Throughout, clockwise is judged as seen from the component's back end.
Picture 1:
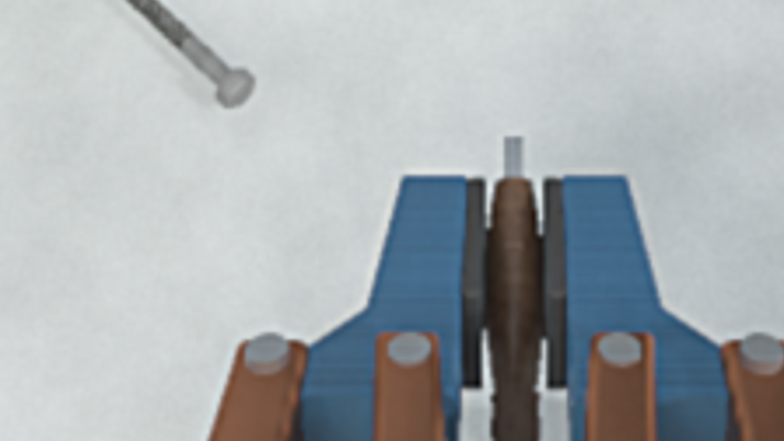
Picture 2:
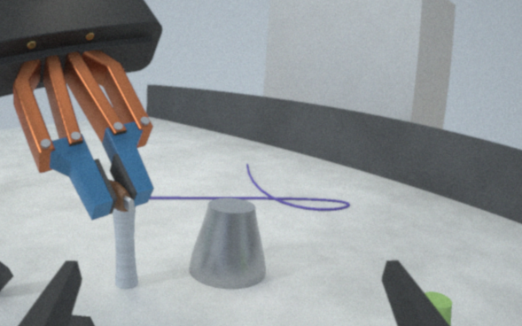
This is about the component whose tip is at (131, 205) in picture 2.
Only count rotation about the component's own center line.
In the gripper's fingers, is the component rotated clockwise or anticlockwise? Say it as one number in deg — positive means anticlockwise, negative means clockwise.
0
